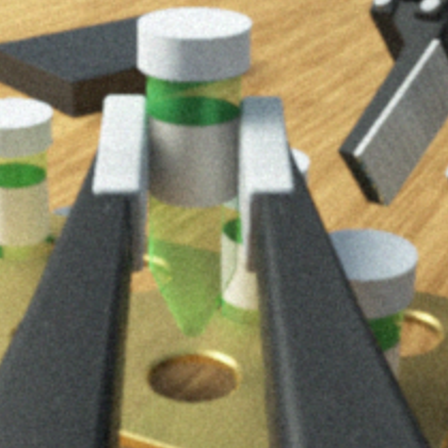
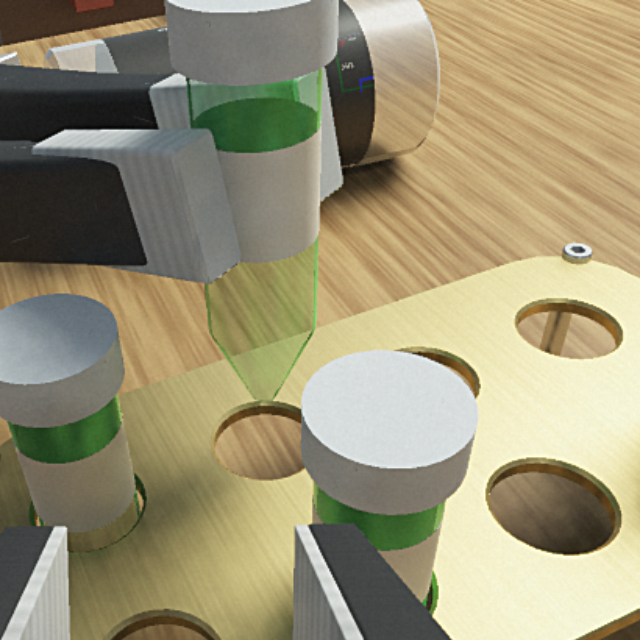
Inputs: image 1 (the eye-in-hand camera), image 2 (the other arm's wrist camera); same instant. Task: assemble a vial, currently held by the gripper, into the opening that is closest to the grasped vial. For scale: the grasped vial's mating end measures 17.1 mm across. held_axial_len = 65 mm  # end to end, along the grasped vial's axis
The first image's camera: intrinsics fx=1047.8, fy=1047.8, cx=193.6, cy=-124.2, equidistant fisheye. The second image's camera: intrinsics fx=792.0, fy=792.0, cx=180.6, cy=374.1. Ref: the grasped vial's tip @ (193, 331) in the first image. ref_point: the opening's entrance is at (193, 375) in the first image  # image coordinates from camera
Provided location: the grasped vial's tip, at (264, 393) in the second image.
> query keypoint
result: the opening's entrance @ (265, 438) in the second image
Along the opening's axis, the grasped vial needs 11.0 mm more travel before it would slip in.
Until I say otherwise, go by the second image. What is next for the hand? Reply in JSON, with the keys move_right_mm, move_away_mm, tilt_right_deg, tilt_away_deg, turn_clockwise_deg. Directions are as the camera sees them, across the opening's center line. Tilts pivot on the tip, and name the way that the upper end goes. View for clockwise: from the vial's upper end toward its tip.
{"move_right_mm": 0.0, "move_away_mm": 0.0, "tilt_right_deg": 0, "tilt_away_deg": 0, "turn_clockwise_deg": 0}
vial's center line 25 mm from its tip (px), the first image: (193, 222)
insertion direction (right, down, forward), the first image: [0.00, 0.99, 0.12]
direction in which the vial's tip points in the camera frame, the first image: [0.00, 0.99, 0.12]
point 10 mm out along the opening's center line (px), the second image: (264, 397)
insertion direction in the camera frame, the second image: [0.09, 0.75, 0.65]
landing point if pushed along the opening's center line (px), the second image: (265, 438)
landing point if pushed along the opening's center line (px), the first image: (193, 375)
